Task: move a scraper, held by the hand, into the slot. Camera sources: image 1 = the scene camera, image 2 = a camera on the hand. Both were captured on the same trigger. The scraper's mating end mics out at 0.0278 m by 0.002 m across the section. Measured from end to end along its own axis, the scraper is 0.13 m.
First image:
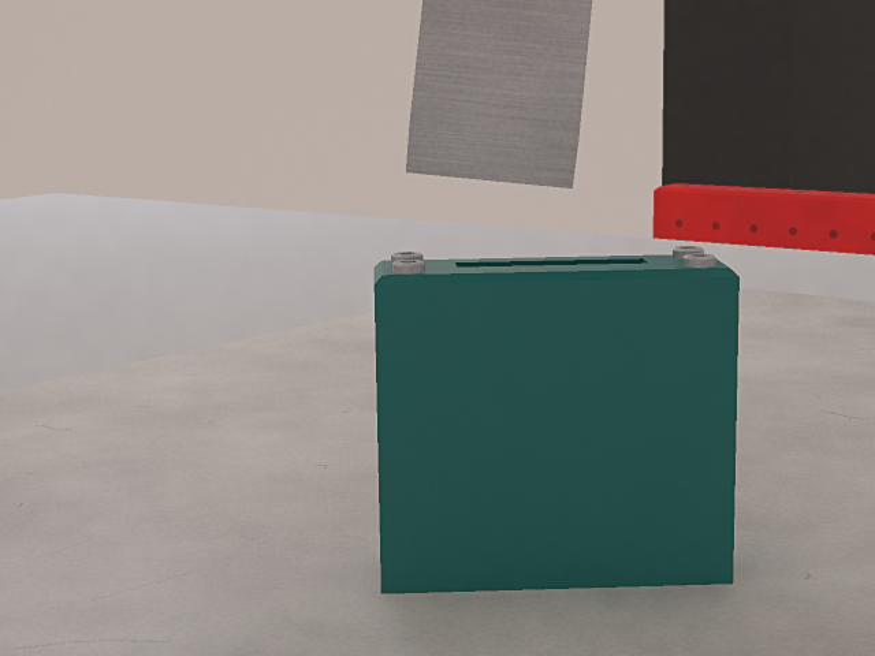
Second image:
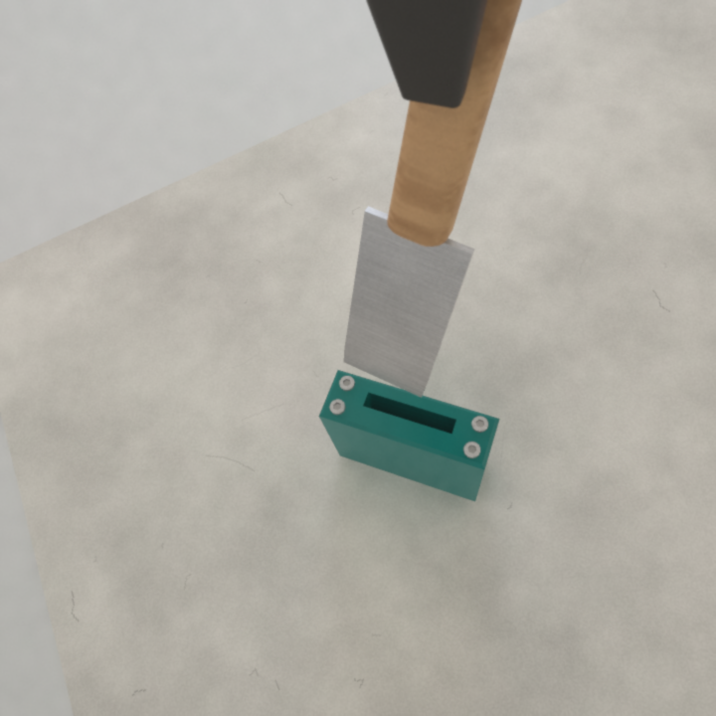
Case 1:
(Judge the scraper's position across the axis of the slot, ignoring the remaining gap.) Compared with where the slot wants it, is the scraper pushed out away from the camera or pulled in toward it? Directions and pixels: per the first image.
Pushed out
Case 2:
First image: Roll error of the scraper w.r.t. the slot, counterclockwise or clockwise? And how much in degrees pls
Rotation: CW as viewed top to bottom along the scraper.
Clockwise, 5°
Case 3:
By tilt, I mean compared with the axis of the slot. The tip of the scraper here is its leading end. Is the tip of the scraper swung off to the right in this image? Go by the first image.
No.
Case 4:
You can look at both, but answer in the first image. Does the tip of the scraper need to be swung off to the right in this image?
Yes.
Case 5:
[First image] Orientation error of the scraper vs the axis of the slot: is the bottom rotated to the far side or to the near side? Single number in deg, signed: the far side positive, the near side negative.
-17
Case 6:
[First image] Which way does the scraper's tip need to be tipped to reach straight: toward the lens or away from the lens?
Away from the lens, by 17°.
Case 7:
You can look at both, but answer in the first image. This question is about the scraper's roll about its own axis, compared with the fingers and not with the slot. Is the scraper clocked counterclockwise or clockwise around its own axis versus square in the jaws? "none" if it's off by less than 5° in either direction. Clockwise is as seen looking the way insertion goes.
Clockwise
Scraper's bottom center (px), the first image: (489, 180)
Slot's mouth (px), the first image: (551, 262)
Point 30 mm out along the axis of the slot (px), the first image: (550, 76)
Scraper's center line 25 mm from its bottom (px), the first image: (504, 31)
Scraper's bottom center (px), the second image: (382, 378)
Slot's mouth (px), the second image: (409, 412)
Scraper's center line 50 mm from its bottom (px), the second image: (410, 265)
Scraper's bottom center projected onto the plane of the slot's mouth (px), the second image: (385, 393)
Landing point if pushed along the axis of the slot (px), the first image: (489, 260)
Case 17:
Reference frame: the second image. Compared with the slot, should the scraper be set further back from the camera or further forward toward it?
Further forward
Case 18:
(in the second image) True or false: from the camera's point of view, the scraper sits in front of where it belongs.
False
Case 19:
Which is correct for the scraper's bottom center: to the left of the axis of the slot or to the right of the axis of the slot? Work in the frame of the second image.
Left
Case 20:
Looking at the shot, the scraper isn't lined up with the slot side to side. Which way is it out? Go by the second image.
Left
